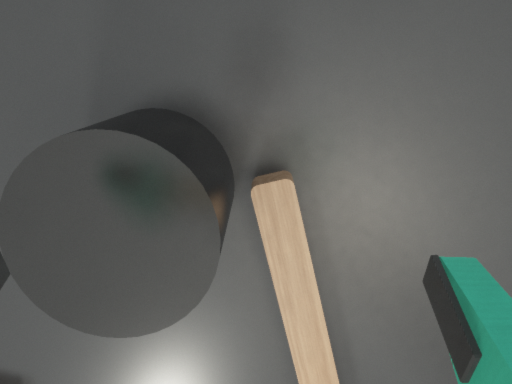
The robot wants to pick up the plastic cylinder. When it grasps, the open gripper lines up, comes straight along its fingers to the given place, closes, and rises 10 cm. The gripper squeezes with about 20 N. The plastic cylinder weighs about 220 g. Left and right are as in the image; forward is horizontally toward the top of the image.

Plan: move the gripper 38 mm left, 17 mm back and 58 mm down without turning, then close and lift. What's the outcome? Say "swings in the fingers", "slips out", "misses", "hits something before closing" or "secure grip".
secure grip
